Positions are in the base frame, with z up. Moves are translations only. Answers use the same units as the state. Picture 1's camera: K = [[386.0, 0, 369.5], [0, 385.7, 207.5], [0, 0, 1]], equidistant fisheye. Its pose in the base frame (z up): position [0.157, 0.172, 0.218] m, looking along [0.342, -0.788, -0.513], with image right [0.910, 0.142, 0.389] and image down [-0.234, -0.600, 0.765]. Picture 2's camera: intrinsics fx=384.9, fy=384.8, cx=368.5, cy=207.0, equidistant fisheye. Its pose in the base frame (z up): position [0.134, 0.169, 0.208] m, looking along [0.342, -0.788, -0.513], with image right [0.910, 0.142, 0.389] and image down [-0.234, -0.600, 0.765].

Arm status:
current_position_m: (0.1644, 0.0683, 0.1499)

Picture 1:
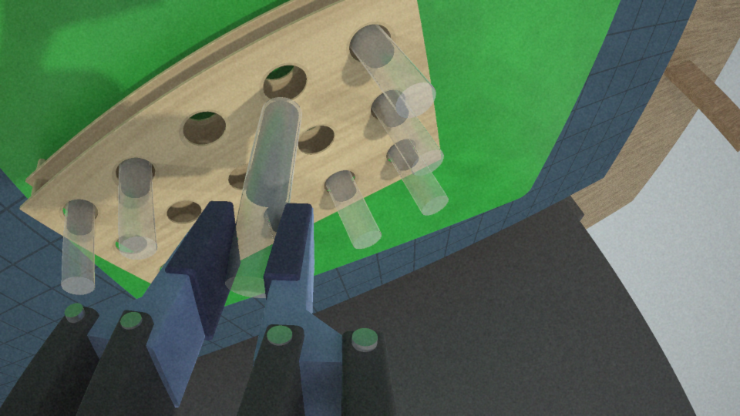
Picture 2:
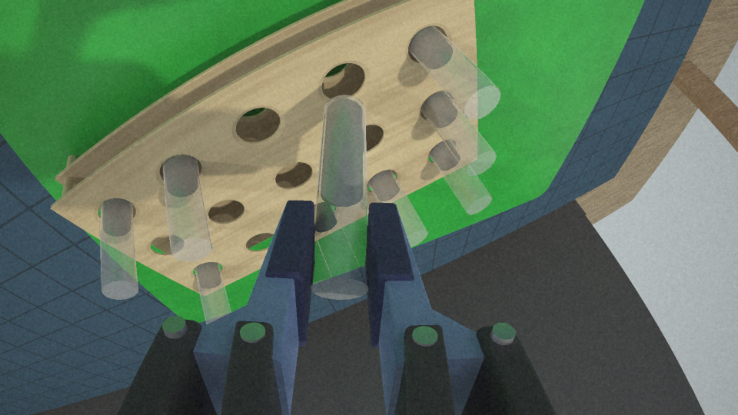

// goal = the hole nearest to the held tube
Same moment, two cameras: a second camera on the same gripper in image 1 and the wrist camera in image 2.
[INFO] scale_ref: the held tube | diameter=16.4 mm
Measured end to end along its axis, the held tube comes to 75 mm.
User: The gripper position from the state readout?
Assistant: (0.1644, 0.0683, 0.1499)
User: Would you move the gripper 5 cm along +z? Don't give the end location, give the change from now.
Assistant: (0.0000, 0.0000, 0.0500)
